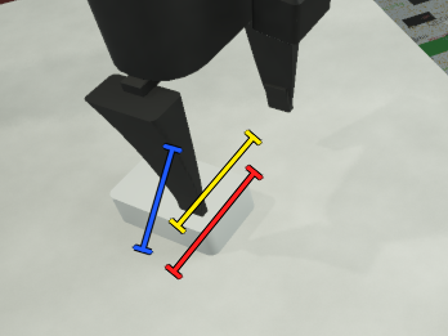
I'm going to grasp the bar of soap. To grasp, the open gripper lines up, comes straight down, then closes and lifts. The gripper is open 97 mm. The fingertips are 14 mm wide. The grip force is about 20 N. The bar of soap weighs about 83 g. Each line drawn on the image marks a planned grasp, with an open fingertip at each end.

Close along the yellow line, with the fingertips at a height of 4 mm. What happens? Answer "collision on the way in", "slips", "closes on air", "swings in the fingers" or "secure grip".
collision on the way in
